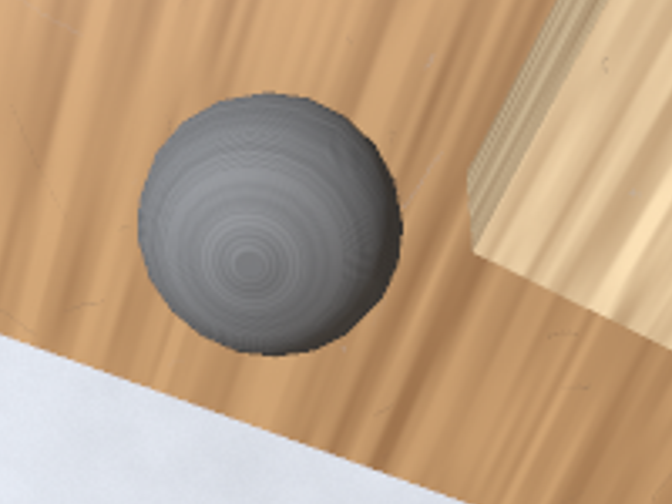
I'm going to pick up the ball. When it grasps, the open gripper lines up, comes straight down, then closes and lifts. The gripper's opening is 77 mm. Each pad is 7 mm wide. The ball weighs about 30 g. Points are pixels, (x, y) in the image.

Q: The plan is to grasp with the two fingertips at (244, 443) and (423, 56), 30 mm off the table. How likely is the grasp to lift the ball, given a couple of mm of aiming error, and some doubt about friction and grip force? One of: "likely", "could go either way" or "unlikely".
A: could go either way
